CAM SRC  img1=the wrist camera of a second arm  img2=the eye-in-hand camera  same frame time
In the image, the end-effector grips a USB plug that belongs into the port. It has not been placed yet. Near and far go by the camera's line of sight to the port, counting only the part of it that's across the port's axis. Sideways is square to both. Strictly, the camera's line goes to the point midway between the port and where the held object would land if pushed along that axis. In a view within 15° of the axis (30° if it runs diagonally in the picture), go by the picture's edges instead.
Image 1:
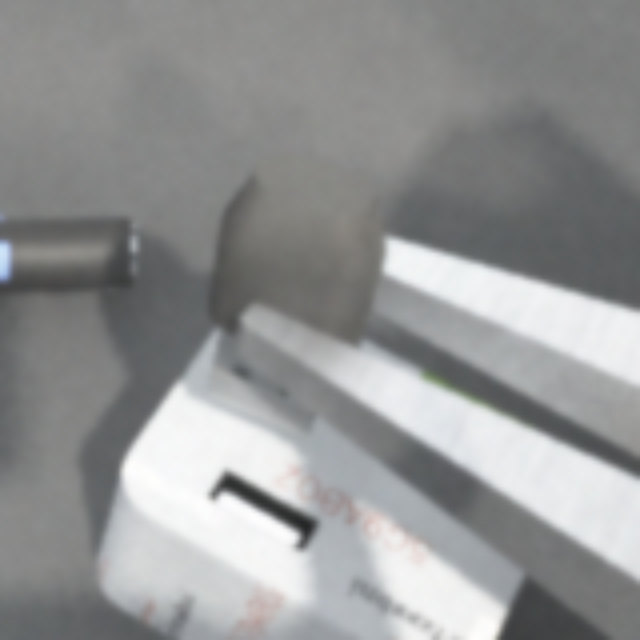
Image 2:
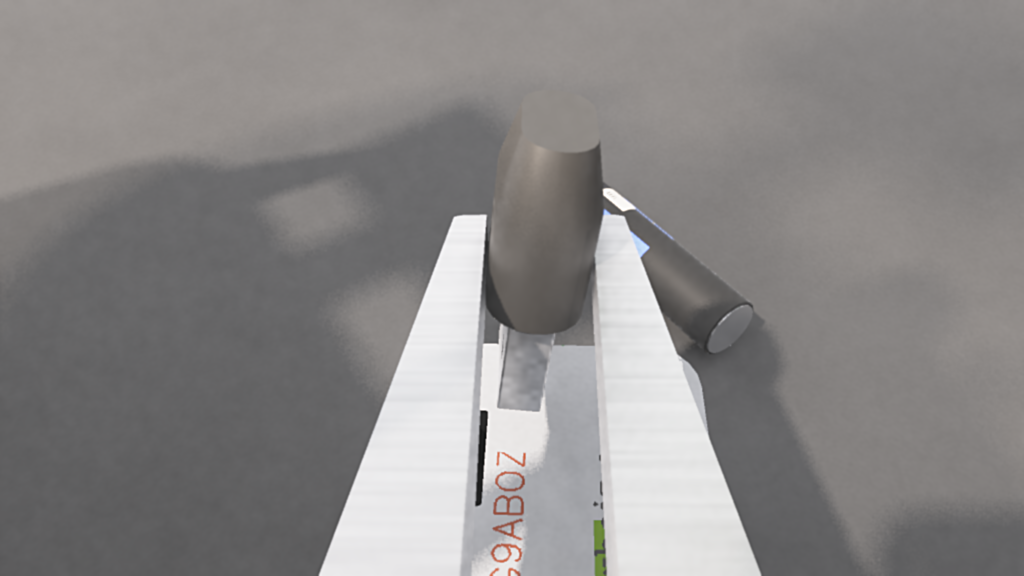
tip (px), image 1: (265, 405)
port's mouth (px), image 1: (263, 509)
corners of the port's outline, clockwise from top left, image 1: (225, 466), (322, 521), (303, 553), (205, 497)
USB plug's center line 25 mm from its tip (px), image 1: (306, 224)
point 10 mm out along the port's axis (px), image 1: (285, 465)
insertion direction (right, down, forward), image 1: [-0.05, 0.48, 0.88]
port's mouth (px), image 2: (464, 455)
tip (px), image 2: (518, 370)
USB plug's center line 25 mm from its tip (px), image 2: (551, 169)
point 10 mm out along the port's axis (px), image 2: (457, 403)
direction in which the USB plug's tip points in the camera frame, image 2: [-0.11, 0.77, 0.63]
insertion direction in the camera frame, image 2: [0.02, 0.68, 0.73]
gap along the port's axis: 9.0 mm
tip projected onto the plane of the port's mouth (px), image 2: (520, 417)
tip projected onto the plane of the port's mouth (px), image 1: (247, 447)
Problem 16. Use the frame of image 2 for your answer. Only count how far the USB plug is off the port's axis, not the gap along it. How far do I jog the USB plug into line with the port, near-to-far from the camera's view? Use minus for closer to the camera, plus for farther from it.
-4.4 mm
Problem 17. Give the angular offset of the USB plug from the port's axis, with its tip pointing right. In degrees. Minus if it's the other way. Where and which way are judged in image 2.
-8
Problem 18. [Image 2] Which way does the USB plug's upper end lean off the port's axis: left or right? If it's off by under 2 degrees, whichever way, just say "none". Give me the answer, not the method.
right
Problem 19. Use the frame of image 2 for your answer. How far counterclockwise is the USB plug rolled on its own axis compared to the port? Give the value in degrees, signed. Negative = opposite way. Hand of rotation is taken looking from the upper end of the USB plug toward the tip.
1
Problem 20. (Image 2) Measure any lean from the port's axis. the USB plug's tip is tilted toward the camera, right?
yes
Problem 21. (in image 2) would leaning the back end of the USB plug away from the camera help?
no
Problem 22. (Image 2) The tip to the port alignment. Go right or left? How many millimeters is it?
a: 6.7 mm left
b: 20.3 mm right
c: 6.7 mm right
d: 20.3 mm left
a
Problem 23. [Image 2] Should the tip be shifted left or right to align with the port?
left
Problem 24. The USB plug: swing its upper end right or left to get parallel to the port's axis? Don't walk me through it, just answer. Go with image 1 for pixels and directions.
right
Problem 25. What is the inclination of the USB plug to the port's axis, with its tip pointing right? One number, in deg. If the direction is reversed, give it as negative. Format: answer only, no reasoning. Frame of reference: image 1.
8
